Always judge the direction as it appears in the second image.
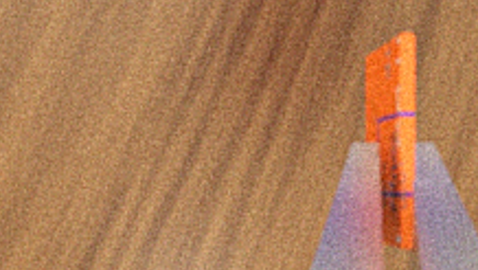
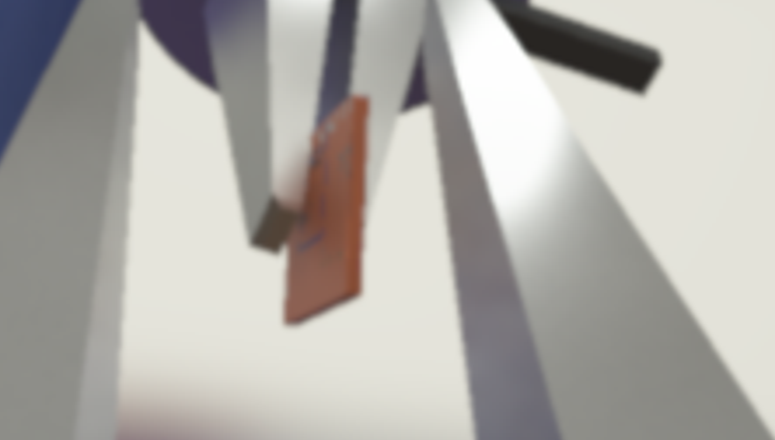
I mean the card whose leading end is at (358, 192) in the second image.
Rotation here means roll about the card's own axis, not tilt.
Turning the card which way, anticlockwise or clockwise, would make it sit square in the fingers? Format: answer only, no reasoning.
Clockwise

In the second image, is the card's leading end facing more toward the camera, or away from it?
Toward
